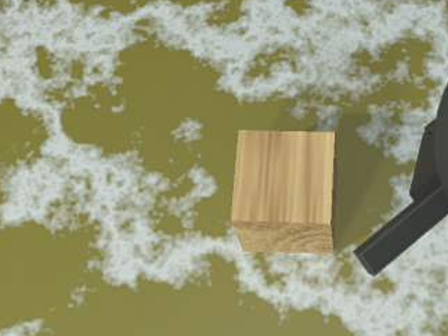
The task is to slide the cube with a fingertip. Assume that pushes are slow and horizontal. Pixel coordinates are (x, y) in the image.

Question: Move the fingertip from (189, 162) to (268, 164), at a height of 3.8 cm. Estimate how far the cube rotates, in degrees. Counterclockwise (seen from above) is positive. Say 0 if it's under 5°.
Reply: -35
